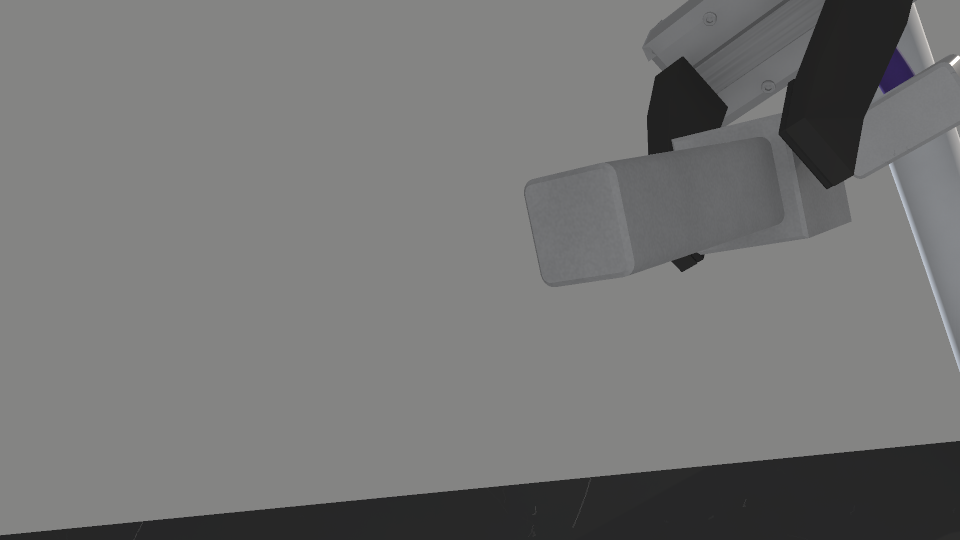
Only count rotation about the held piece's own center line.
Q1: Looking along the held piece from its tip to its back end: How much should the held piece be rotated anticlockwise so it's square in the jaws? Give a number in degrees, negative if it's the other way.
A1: 19
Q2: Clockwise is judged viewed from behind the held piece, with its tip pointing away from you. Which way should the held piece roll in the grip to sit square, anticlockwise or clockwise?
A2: Clockwise
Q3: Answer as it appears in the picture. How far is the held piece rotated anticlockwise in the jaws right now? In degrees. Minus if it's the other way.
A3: -19
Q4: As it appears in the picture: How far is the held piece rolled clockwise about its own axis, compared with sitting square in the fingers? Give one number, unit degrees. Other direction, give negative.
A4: 19
